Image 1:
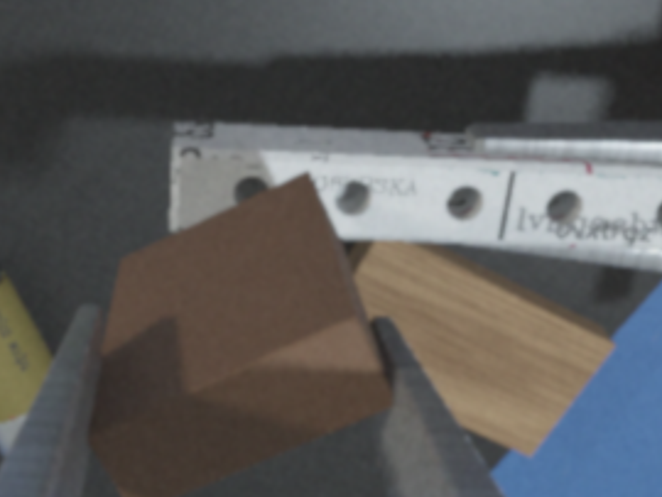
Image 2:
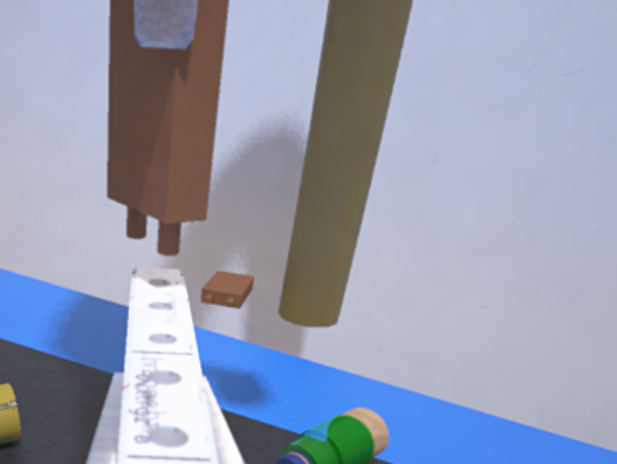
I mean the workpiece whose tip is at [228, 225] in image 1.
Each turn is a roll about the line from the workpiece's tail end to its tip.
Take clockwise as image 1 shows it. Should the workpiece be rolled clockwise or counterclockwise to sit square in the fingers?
Clockwise
